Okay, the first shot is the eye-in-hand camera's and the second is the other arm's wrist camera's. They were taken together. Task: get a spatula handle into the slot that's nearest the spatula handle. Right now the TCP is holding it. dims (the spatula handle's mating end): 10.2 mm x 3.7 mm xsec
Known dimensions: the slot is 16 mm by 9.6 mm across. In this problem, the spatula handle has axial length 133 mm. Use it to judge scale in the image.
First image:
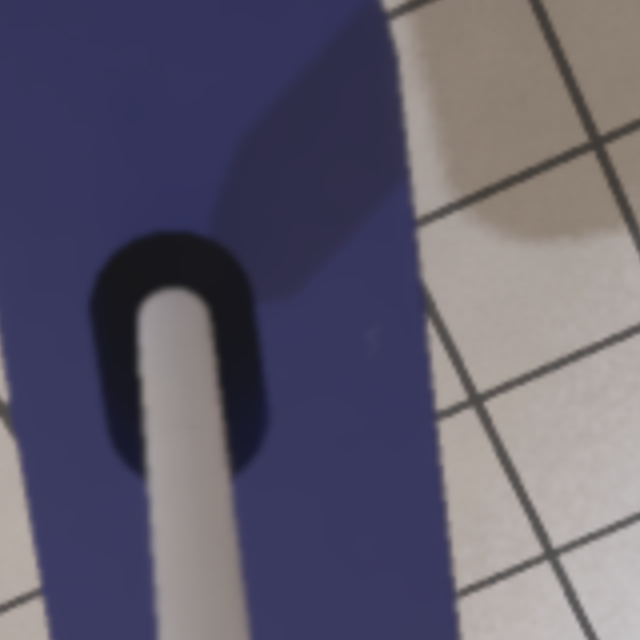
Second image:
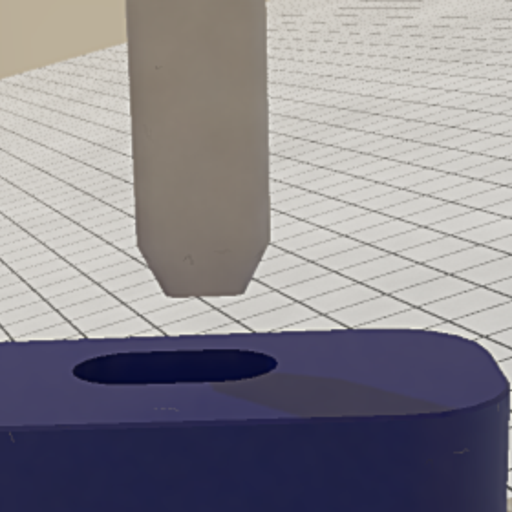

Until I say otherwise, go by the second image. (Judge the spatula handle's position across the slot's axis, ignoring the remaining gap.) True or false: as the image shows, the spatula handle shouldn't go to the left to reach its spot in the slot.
False
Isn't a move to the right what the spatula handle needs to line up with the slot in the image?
No
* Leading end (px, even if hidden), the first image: (177, 354)
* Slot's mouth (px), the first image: (180, 362)
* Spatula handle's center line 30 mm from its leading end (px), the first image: (197, 565)
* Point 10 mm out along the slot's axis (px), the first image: (185, 424)
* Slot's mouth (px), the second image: (174, 366)
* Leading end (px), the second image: (204, 293)
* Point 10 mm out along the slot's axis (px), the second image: (169, 240)
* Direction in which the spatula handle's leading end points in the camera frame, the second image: [0.07, 0.95, 0.30]
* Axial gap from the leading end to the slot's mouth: 6 mm
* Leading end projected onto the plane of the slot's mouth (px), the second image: (207, 365)
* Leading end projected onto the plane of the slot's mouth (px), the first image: (173, 320)
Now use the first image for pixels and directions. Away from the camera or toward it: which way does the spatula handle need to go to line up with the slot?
away
